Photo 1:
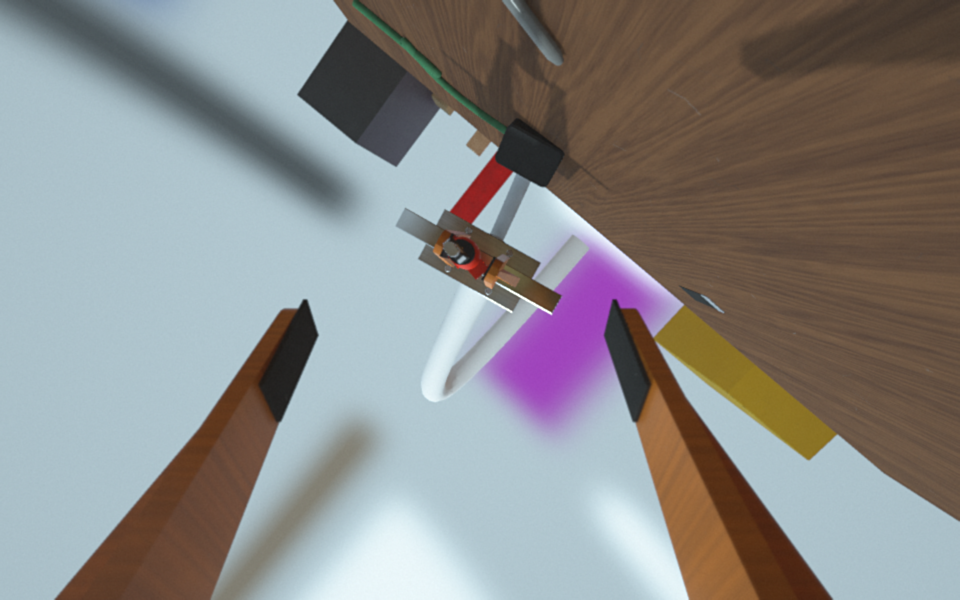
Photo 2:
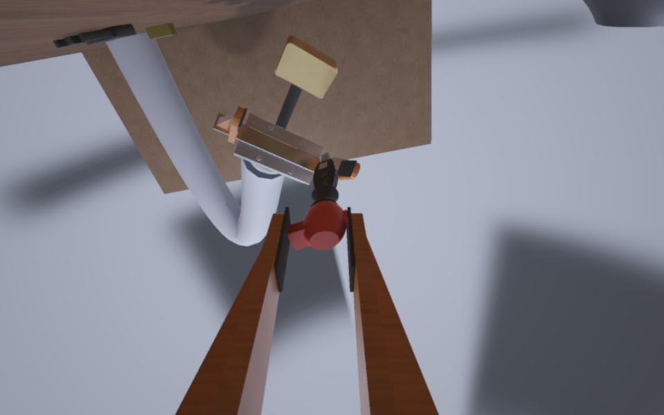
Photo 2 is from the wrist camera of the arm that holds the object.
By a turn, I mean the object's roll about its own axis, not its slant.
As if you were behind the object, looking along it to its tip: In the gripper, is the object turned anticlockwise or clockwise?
anticlockwise
